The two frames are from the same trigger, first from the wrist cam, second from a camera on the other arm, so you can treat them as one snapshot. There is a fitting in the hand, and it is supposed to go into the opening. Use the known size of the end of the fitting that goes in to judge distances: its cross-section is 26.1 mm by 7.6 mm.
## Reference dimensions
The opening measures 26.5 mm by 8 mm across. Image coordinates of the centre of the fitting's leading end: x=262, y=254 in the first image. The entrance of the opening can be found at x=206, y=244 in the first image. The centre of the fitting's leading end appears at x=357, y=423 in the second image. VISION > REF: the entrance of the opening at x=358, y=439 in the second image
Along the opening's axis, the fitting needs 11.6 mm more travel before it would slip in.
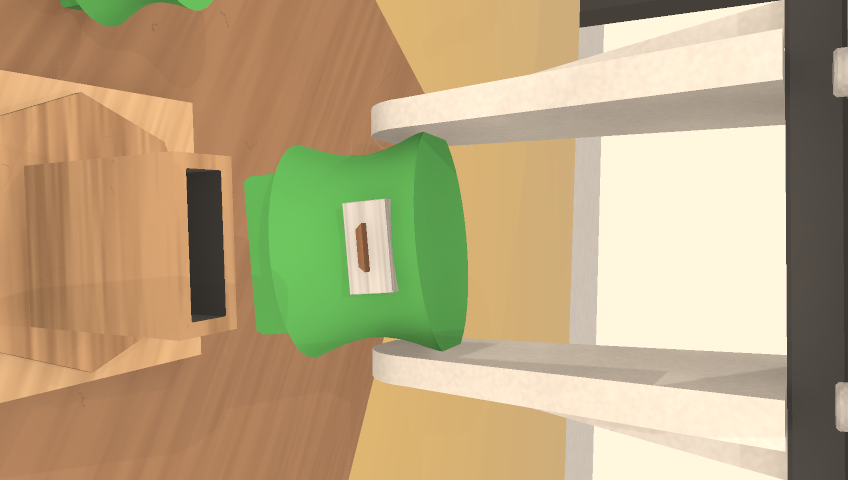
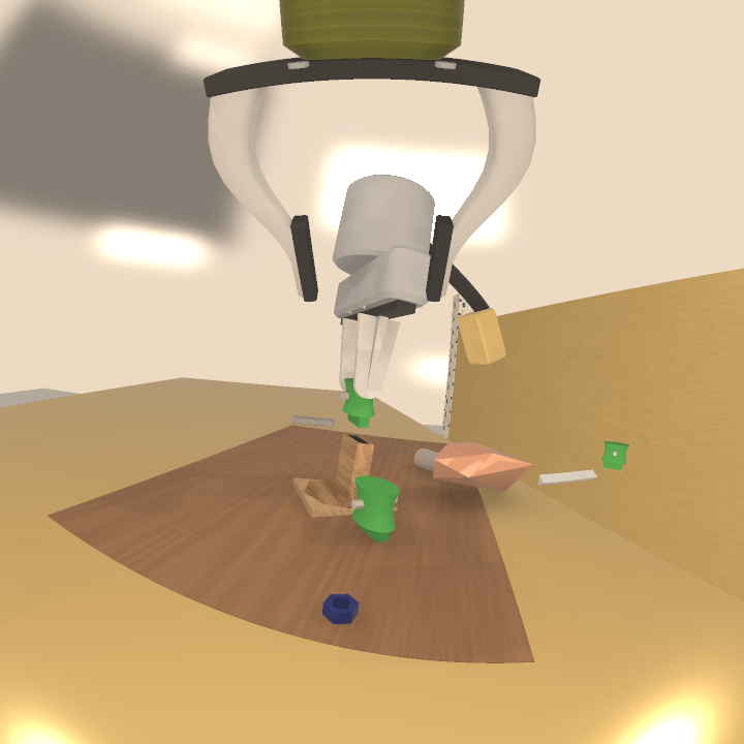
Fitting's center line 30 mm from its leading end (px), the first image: x=426, y=241
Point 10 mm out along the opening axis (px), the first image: x=249, y=244
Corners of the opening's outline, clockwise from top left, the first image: x=185, y=168, x=221, y=170, x=226, y=316, x=191, y=322
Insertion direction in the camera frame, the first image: [-0.87, 0.01, 0.48]
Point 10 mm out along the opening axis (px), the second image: x=360, y=426
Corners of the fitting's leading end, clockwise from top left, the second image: x=347, y=419, x=356, y=419, x=368, y=427, x=359, y=428
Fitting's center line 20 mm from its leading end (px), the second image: x=359, y=397
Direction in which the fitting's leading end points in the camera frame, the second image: [-0.07, 0.99, 0.10]
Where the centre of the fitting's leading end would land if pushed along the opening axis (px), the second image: x=355, y=438
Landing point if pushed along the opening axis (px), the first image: x=213, y=254
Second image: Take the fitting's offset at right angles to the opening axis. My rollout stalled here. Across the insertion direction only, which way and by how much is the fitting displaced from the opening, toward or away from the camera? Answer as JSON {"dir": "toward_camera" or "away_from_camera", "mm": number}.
{"dir": "away_from_camera", "mm": 1}
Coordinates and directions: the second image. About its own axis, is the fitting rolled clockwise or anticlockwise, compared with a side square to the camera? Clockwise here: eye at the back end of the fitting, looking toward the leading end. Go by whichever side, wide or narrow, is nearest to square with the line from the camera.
Anticlockwise
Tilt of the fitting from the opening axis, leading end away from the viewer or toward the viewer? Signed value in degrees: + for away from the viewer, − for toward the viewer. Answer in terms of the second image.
+6
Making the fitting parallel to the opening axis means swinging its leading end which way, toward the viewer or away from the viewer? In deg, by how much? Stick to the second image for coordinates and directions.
Toward, 6 deg
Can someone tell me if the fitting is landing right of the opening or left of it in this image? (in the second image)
It's landing left of it.
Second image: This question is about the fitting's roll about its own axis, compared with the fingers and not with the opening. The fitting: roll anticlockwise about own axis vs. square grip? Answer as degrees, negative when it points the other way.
+2
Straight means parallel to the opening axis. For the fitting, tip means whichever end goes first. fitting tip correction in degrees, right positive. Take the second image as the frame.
-5
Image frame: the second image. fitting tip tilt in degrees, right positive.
5
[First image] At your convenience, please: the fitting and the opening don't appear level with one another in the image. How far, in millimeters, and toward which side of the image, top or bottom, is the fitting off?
Toward the bottom, 2 mm
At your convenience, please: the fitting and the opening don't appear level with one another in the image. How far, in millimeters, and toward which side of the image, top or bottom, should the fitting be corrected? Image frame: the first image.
Toward the top, 2 mm
